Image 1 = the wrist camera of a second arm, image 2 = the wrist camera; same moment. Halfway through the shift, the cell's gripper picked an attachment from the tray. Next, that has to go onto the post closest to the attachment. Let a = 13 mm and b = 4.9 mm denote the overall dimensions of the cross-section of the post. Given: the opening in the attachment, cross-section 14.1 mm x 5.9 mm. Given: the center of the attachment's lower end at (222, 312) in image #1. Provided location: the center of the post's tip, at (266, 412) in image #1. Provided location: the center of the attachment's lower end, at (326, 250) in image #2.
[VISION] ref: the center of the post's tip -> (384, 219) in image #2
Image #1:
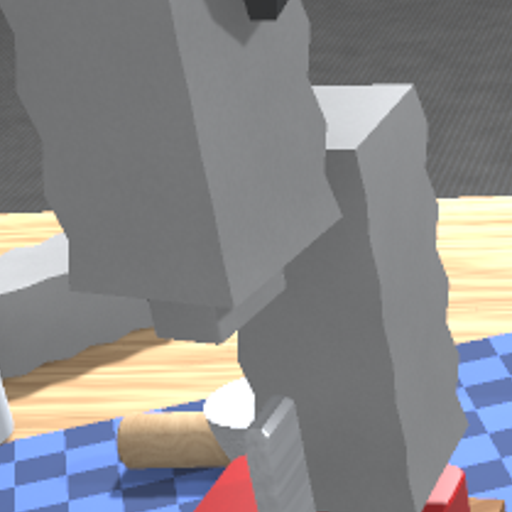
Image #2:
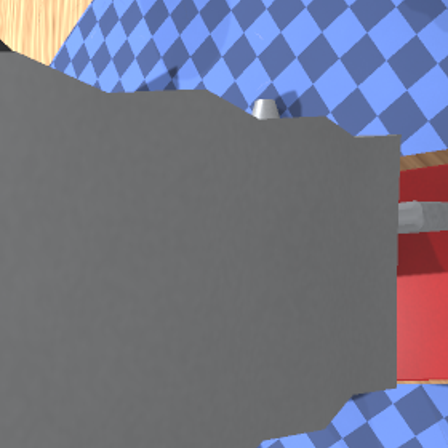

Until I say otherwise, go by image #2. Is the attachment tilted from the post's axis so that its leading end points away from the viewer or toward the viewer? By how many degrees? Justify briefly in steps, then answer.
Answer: If it were straight, the attachment would be seen about 34° from end-on
It's seen about 34° from end-on
Its back end leans 34 - 34 = 0°
Answer: 0°
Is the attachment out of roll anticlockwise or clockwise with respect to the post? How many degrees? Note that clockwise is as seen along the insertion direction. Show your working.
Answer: Across its leading end, its midline runs from (326, 294) to (327, 206)
Matched to the post, that would run from (331, 294) to (322, 206)
So it's rolled about 8° clockwise
Answer: 8° clockwise
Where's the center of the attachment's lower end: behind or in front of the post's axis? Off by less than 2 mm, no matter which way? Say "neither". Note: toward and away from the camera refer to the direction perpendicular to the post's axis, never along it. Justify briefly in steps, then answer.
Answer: Image #2: leading end at (326, 250), post at (384, 219)
Image #1: leading end at (222, 312), post at (266, 412)
Let g be the gap along the axis, d the offset away from image #2's camera, and s the offset downward in image #2
s ≈ 4.1 mm
In image #2 it looks 8.2 mm out along the axis: 0.47 g + 0.88 d - 0.04 s = 8.2
In image #1 it looks 16.7 mm out along the axis: 0.88 g + 0.41 d + 0.24 s = 16.7
Solving: g = 17.9 mm, d = 0.0 mm
Answer: neither
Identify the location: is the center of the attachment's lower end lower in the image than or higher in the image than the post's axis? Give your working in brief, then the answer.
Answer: Leading end at (326, 250), post at (384, 219)
Gap along the axis ≈ 17.9 mm
Pushed straight on, it lands at (386, 244)
Its miss has a component of 25.0 px toward the bottom of the picture
Scale that way ≈ 6.1 px/mm
Offset = 25.0 / 6.1 = 4.1 mm
Answer: lower
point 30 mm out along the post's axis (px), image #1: (231, 243)
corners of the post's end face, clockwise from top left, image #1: (272, 395), (286, 396), (261, 429), (247, 428)
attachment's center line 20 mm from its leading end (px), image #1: (197, 194)
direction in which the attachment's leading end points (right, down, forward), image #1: [0.10, 0.86, 0.50]
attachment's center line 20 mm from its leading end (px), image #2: (231, 261)
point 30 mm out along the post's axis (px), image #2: (270, 223)
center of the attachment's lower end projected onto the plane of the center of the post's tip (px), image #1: (243, 410)
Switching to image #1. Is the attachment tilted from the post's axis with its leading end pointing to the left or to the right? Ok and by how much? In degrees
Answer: 0°
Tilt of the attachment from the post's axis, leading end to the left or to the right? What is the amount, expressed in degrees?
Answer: 0°
